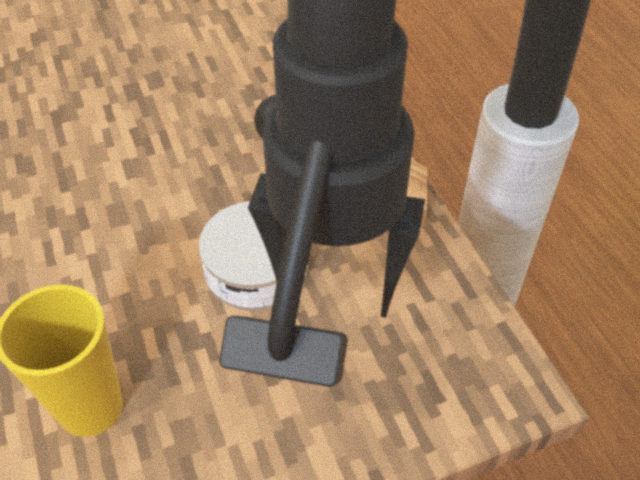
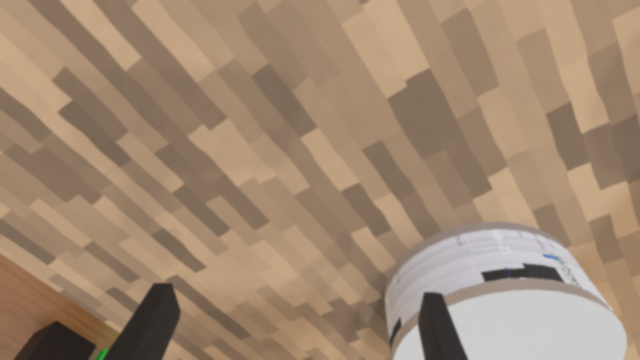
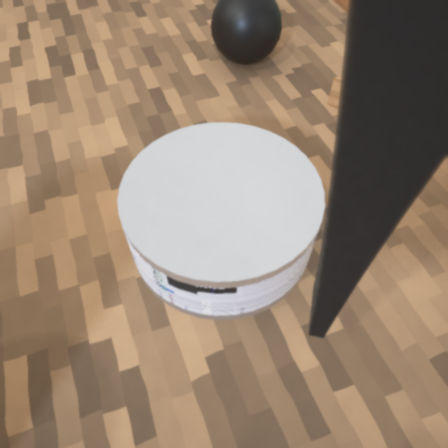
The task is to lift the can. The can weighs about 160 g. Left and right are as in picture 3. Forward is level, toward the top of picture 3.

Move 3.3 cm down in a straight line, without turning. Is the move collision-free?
Yes
